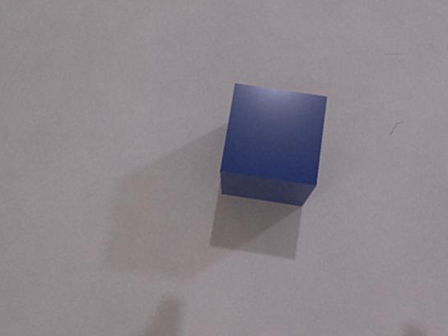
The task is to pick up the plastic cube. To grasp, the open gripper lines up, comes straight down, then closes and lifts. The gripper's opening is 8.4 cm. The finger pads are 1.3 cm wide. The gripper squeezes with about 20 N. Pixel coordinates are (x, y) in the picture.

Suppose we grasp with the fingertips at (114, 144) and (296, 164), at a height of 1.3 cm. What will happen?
A finger hits the plastic cube on the way in.
